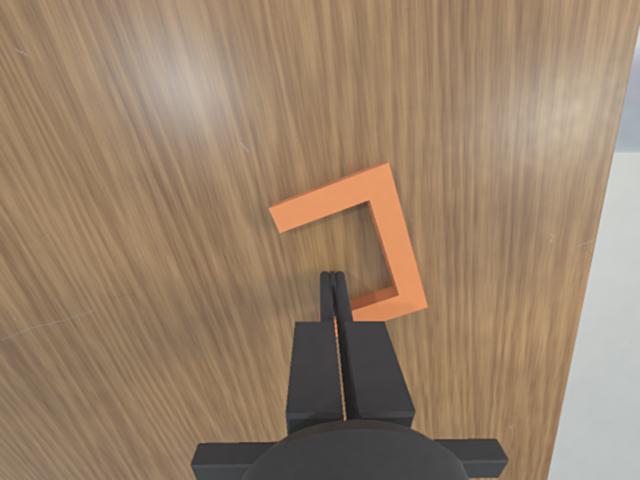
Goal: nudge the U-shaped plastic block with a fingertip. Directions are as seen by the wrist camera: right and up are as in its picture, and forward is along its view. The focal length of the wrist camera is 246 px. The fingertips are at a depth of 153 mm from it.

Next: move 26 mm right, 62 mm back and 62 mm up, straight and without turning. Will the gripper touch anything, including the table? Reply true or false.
false

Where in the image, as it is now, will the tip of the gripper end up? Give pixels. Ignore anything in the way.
[410, 147]

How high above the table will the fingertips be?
44 mm

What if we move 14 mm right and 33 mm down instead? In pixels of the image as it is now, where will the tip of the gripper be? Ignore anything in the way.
[355, 339]

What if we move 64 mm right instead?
[434, 285]
